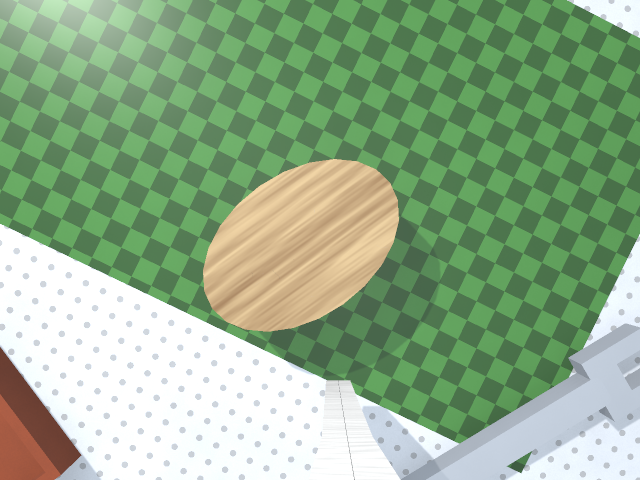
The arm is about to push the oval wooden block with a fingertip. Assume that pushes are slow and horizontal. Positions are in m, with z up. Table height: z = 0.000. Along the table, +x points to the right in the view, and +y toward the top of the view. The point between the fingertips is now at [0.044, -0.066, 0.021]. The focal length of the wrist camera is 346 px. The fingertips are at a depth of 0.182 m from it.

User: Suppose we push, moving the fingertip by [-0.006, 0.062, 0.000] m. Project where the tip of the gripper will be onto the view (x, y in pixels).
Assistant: [327, 268]

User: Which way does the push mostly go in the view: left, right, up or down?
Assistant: up

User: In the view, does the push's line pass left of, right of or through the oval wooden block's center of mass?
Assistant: Right of it

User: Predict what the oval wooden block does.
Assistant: It slides, and turns counterclockwise by about 5° (seen from above).
